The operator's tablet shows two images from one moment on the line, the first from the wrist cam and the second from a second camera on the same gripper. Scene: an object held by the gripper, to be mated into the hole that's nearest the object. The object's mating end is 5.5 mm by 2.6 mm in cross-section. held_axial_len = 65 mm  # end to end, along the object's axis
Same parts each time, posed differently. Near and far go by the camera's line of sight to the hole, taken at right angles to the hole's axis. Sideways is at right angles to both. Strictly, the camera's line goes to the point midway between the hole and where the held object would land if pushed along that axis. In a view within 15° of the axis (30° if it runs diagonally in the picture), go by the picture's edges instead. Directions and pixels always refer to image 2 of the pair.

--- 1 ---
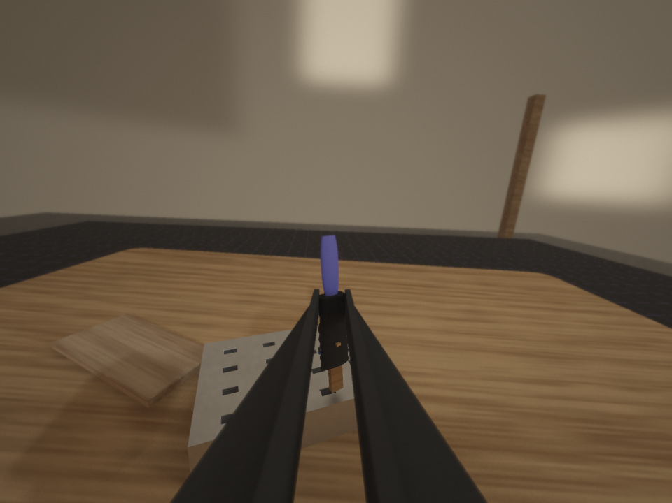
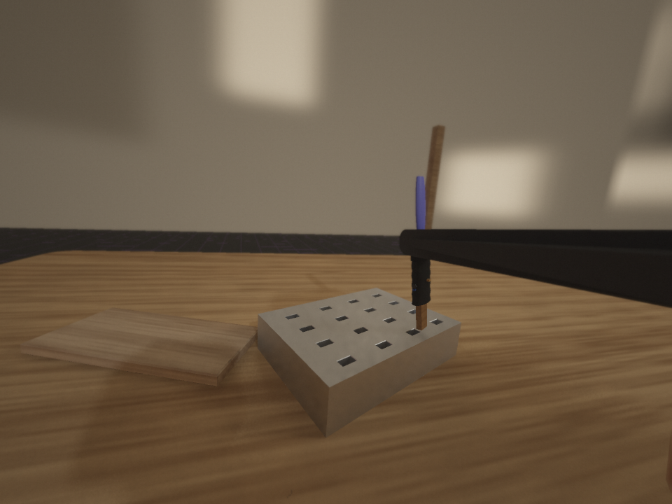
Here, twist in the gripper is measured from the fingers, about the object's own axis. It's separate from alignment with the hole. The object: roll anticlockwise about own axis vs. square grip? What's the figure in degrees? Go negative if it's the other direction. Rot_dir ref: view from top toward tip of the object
29.8
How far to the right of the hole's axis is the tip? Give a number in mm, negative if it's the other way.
3.3
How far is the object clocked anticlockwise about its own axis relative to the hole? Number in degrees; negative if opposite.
8.4
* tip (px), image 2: (421, 327)
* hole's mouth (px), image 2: (413, 331)
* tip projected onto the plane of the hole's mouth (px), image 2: (421, 332)
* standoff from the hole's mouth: 2.2 mm

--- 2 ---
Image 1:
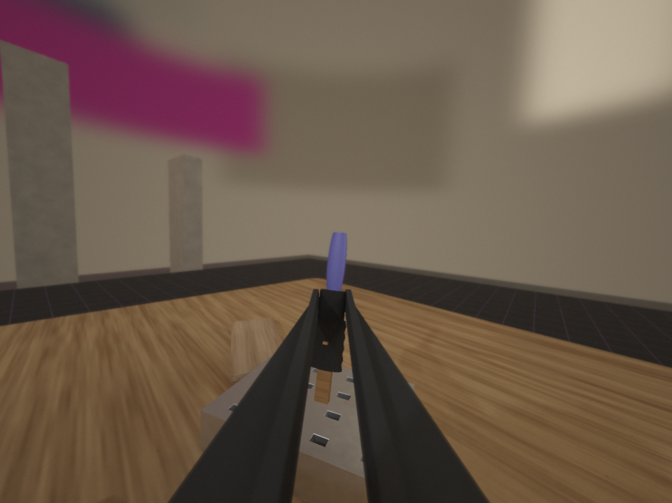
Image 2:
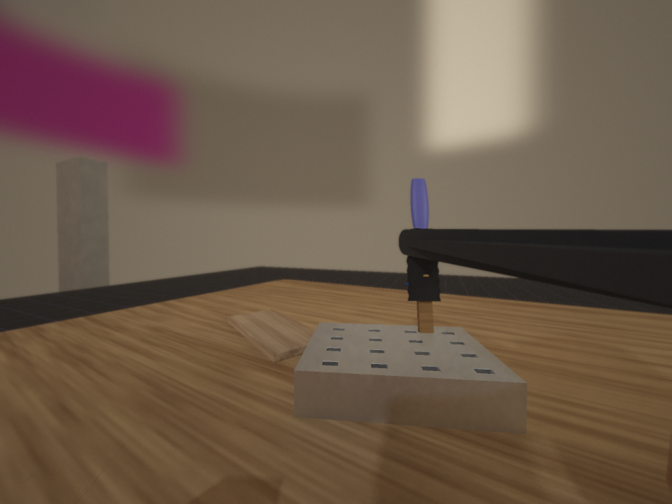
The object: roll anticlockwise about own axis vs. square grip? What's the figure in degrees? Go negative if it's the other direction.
-17.2
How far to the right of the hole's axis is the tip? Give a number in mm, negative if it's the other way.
-1.8
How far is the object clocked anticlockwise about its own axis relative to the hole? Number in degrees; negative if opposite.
4.3
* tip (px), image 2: (425, 332)
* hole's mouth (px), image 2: (430, 368)
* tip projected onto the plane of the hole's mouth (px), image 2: (425, 363)
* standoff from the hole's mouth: 12.4 mm

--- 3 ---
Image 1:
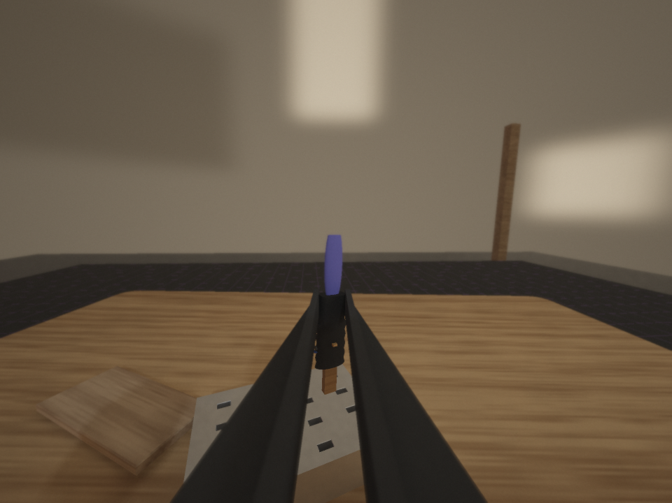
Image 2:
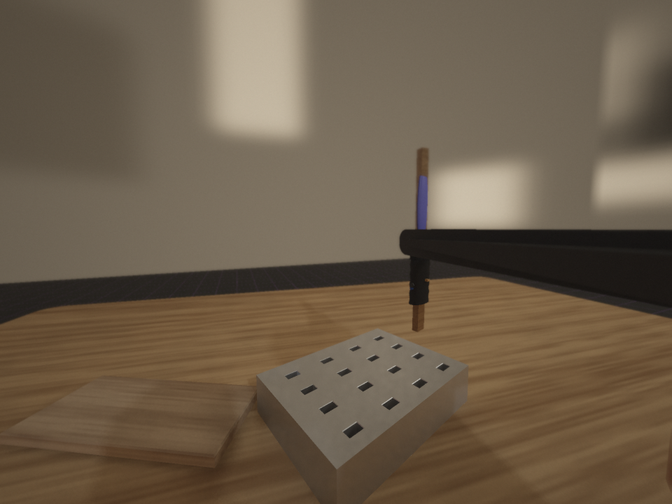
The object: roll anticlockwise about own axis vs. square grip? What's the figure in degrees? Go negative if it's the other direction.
27.3
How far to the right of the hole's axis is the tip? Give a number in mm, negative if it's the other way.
-1.3
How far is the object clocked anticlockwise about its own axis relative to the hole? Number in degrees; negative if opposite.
4.5
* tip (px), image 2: (417, 329)
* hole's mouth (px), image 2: (419, 383)
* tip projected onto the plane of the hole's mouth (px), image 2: (416, 377)
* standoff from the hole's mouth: 21.7 mm
